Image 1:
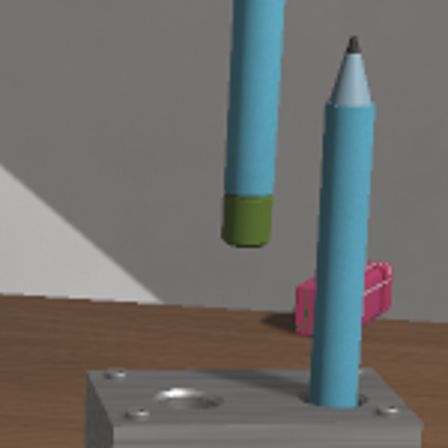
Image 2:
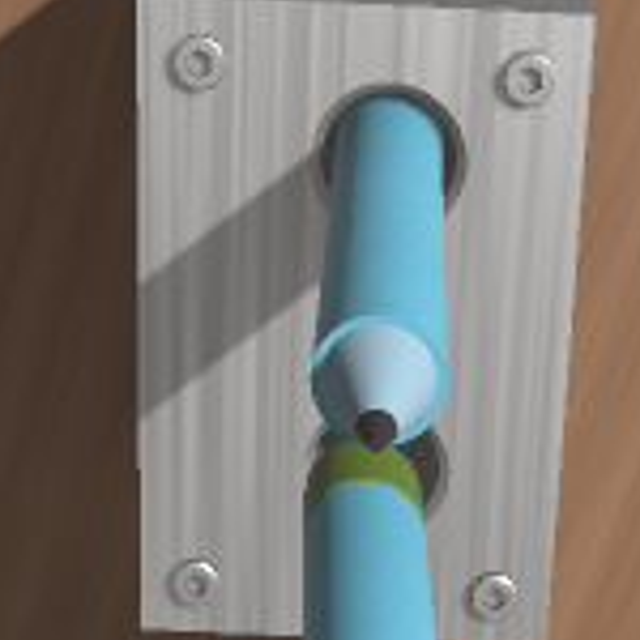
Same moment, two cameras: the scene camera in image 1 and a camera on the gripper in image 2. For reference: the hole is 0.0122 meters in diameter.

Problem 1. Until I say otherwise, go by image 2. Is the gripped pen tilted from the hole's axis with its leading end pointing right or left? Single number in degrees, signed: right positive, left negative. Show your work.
Leading end at [361, 490]
20 mm back along its center line: [366, 586]
If it were straight, that would be at [356, 586]
The difference has a component of 9.9 px right
At about 13.08 px/mm, that's 9.9 / 13.08 = 0.8 mm
Its back end leans asin(0.8 / 20) = 2° that way, so its leading end points left
Final answer: -2
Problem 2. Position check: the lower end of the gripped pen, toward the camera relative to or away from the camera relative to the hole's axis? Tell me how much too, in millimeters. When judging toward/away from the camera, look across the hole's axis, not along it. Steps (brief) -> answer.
Image 2: leading end at [361, 490], hole at [375, 472]
Image 1: leading end at [245, 243], hole at [188, 399]
Let g be the gap along the axis, d the offset away from image 2's camera, and s the offset to the right in image 2
s ≈ -1.1 mm
In image 2 it looks 1.5 mm out along the axis: 0.36 g + 0.93 d + 0.01 s = 1.5
In image 1 it looks 30.9 mm out along the axis: 0.96 g - 0.05 d - 0.27 s = 30.9
Solving: g = 31.3 mm, d = -10.5 mm
Final answer: toward, 10.5 mm
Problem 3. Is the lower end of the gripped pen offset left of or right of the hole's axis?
left
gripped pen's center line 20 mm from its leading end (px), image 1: [251, 142]
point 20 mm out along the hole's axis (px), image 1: [191, 301]
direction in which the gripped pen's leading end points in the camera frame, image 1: [-0.04, 0.94, 0.33]
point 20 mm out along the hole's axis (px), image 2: [371, 554]
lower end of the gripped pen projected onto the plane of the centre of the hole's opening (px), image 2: [368, 366]
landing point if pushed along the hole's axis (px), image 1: [238, 397]
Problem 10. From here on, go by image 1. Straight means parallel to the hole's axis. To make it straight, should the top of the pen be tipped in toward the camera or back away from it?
It should be tipped 2 degrees back away from the camera.
